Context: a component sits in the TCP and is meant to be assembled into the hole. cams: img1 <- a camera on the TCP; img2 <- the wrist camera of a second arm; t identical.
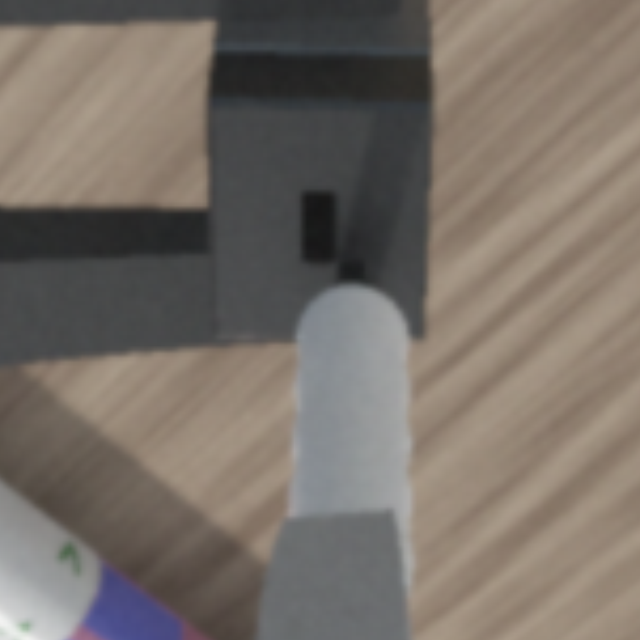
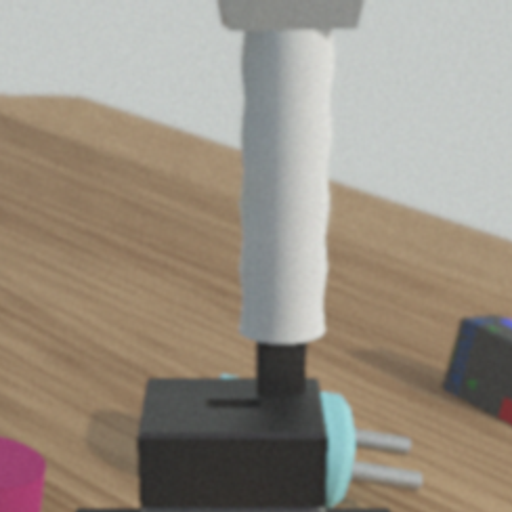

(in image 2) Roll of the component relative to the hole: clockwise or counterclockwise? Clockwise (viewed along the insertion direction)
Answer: counterclockwise

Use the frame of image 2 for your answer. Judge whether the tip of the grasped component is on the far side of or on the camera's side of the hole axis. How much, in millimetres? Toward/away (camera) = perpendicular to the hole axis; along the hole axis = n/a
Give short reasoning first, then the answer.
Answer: Image 2: leading end at (280, 392), hole at (232, 403)
Image 1: leading end at (354, 291), hole at (318, 227)
Let g be the gap along the axis, d the offset away from image 2's camera, and s the offset to the right in image 2
s ≈ 3.8 mm
In image 2 it looks 0.9 mm out along the axis: 0.92 g + 0.39 d - 0.01 s = 0.9
In image 1 it looks 2.1 mm across the axis (right is positive): 1.0 d + 0.01 s = 2.1
Solving: g = 0.1 mm, d = 2.1 mm
Answer: far side, 2.1 mm
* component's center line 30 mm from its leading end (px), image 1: (348, 620)
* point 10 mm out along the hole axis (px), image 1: (315, 320)
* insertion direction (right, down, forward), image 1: [-0.01, -0.62, 0.79]
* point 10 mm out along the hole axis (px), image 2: (232, 282)
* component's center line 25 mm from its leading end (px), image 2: (286, 68)
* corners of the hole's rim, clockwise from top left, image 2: (204, 398), (260, 398), (261, 408), (204, 408)
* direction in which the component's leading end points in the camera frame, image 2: [0.00, 0.89, 0.46]
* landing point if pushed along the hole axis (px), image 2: (280, 393)
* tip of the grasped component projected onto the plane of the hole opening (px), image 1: (354, 290)

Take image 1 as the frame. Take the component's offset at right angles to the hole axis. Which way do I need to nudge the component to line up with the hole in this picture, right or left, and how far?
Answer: Left, 2.0 mm
